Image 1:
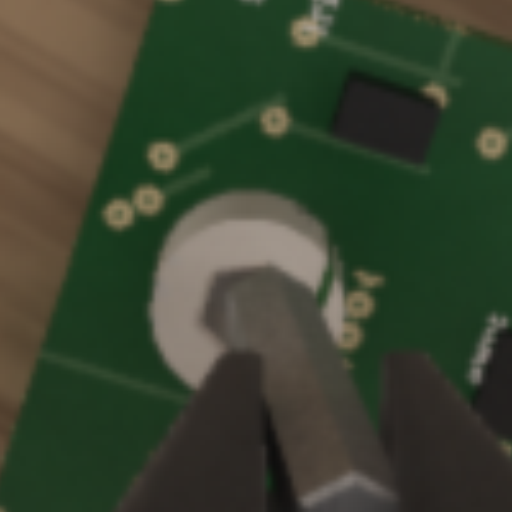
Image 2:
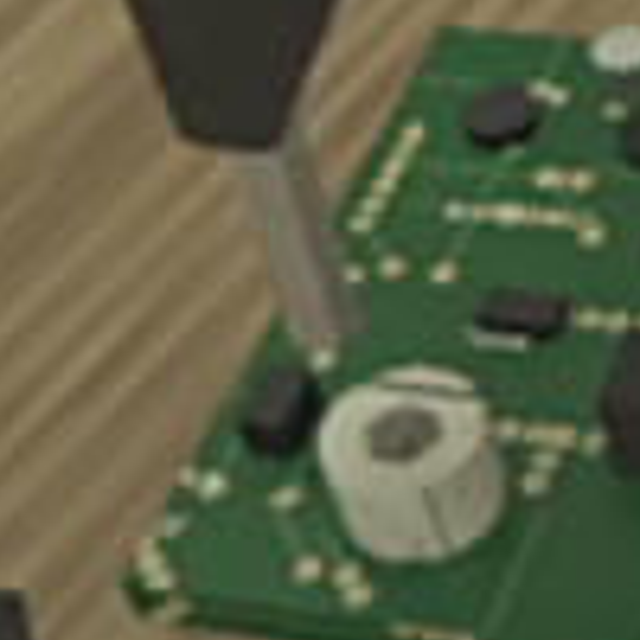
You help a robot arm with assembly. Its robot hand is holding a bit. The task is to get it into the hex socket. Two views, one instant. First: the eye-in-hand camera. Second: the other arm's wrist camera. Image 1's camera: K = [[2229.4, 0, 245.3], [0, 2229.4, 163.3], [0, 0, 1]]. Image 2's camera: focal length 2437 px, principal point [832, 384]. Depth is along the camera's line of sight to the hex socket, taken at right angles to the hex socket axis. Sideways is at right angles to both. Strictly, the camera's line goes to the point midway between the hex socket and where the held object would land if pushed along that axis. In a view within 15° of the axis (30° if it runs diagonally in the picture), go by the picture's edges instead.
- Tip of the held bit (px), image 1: [268, 308]
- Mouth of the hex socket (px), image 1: [248, 312]
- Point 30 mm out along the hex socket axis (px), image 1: [243, 463]
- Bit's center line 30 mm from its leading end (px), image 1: [331, 477]
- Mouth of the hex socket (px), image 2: [401, 430]
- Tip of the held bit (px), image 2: [326, 331]
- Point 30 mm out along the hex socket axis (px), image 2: [298, 149]
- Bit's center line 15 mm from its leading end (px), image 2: [276, 174]
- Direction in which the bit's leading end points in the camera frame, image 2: [0.11, 0.75, 0.65]
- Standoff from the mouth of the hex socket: 11 mm
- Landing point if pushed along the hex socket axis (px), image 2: [360, 422]
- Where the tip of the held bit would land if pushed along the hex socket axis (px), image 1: [268, 265]
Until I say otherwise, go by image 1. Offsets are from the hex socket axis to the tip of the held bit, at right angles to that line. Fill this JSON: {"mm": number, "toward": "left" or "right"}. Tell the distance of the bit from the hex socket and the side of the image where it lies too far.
{"mm": 1, "toward": "right"}
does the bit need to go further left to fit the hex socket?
yes
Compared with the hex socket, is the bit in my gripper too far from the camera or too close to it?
It's too close to the camera.
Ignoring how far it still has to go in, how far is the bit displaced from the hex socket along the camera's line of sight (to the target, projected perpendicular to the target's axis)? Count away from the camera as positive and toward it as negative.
-3 mm
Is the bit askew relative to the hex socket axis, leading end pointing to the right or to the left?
Left
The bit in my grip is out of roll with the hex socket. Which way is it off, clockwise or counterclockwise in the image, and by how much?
Counterclockwise, by 16°.
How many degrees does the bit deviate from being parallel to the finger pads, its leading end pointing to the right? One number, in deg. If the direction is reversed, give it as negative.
-6
